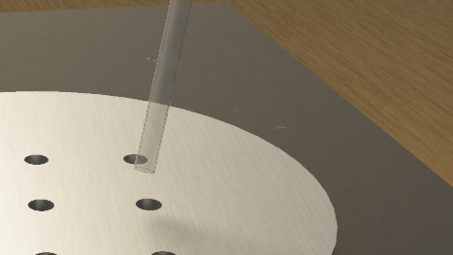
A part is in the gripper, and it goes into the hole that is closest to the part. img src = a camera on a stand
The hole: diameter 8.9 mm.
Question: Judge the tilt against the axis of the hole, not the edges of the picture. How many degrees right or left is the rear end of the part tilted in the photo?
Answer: 9° right.
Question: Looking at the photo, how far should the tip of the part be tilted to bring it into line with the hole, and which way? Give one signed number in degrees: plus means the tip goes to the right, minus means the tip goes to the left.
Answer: 9°
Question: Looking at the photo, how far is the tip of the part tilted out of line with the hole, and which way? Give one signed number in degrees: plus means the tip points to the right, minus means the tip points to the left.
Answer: -9°
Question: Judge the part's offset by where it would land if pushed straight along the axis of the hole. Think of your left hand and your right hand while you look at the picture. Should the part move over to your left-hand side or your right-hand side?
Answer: It should move over to the right-hand side.
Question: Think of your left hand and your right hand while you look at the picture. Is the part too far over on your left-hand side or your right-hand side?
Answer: It's too far over on the left-hand side.
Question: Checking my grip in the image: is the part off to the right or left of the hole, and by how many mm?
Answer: Left, 2.0 mm
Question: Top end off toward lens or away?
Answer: away
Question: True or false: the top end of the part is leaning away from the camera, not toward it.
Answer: True
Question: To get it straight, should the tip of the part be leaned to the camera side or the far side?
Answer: Lean it 14° to the far side.
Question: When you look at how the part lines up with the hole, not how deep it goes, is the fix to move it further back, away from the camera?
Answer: Yes
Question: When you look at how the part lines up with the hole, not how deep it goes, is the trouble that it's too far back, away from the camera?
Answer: No
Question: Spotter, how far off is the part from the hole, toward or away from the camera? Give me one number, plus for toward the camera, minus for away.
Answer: +1.1 mm
